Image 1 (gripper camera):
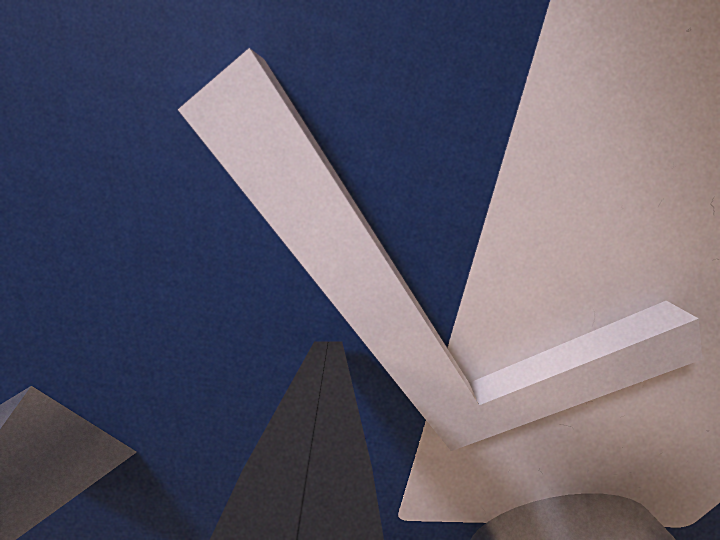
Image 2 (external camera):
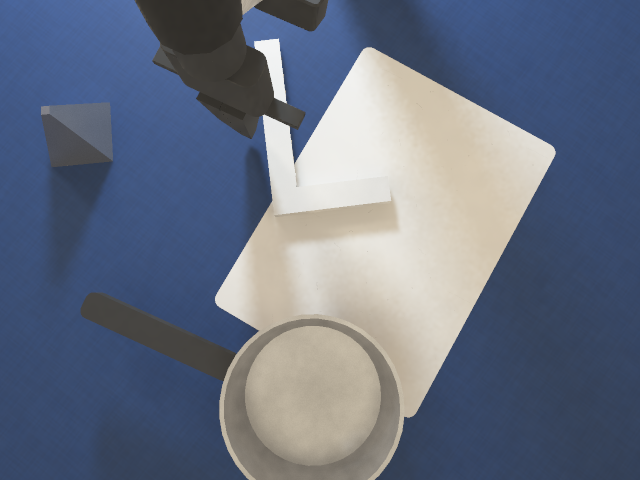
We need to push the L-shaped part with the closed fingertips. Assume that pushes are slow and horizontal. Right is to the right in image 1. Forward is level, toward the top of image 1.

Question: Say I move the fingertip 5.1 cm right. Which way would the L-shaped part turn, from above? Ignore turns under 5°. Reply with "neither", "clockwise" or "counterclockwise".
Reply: neither

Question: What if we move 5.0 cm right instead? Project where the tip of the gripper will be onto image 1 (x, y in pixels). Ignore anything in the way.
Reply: [456, 346]
